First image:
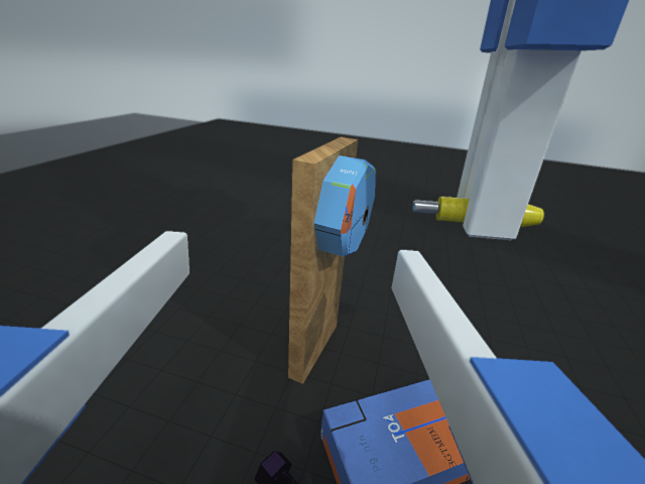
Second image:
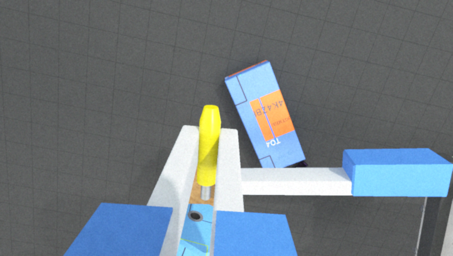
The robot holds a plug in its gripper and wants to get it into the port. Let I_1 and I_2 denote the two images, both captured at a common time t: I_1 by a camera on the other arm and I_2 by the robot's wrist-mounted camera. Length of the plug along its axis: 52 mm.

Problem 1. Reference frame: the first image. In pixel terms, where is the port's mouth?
[365, 215]
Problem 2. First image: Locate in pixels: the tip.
[412, 206]
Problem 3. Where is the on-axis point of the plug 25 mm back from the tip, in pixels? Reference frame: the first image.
[472, 211]
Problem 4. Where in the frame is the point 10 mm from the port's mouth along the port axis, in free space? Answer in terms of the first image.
[386, 220]
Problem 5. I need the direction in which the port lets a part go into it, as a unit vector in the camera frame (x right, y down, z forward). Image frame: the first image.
[-0.91, -0.25, 0.32]
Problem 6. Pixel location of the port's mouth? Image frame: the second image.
[195, 216]
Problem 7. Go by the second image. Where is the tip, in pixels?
[205, 198]
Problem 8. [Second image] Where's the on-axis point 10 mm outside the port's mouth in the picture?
[200, 202]
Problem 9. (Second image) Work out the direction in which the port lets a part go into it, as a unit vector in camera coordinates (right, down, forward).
[-0.34, 0.89, 0.30]
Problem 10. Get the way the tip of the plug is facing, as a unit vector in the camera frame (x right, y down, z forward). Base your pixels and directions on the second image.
[-0.09, 0.93, 0.36]
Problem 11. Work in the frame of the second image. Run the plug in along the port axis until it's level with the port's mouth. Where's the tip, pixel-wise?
[194, 227]
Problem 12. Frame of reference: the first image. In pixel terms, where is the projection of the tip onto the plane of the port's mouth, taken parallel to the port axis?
[368, 196]
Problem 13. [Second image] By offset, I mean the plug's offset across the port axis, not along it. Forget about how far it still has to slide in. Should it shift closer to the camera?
No
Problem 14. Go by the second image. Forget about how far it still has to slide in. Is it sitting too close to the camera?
Yes
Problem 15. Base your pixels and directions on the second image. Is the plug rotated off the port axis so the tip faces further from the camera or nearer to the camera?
Further
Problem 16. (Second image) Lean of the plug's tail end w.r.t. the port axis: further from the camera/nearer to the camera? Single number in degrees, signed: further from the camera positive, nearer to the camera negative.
-4
